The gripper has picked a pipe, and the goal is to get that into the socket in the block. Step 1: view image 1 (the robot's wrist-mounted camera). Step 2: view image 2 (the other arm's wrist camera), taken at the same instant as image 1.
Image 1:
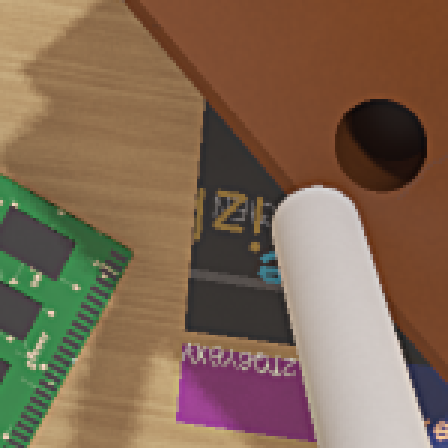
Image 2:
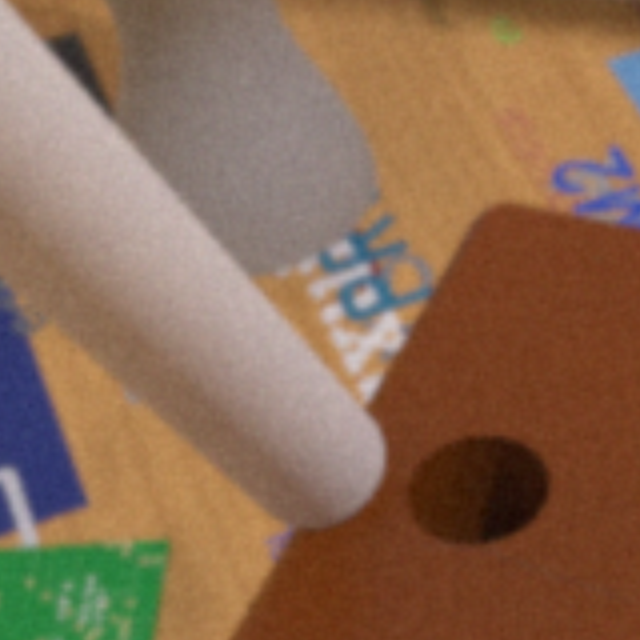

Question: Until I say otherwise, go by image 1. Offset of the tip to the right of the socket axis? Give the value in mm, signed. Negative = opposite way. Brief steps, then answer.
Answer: Tip at (315, 227), socket at (381, 145)
Gap along the axis ≈ 2.0 mm
Pushed straight in, it lands at (317, 223)
Its miss has a component of 65.9 px to the left
Scale that way ≈ 8.66 px/mm
Offset = 65.9 / 8.66 = 7.6 mm
Answer: -7.6
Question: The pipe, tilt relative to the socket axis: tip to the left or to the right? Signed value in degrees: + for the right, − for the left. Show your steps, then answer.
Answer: Tip at (315, 227)
30 mm back along its center line: (353, 370)
If it were straight, that would be at (280, 288)
The difference has a component of 66.5 px to the right
At about 10.14 px/mm, that's 66.5 / 10.14 = 6.6 mm
Its back end leans asin(6.6 / 30) = 13° that way, so its tip points to the left
Answer: -13
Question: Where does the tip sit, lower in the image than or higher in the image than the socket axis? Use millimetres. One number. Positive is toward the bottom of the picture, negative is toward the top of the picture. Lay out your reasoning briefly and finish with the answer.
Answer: Tip at (315, 227), socket at (381, 145)
Gap along the axis ≈ 2.0 mm
Pushed straight in, it lands at (317, 223)
Its miss has a component of 78.0 px toward the bottom of the picture
Scale that way ≈ 8.66 px/mm
Offset = 78.0 / 8.66 = 9.0 mm
Answer: 9.0
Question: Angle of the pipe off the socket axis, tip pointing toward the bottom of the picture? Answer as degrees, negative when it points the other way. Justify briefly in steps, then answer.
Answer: Tip at (315, 227)
30 mm back along its center line: (353, 370)
If it were straight, that would be at (280, 288)
The difference has a component of 87.0 px toward the bottom of the picture
At about 9.82 px/mm, that's 87.0 / 9.82 = 8.9 mm
Its back end leans asin(8.9 / 30) = 17° that way, so its tip points toward the top of the picture
Answer: -17
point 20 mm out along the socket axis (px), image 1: (366, 175)
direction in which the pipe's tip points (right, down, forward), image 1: [-0.23, -0.59, 0.78]
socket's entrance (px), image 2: (478, 489)
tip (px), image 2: (316, 462)
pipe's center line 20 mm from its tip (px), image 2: (211, 357)
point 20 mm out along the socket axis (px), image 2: (439, 297)
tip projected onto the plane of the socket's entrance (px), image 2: (321, 480)
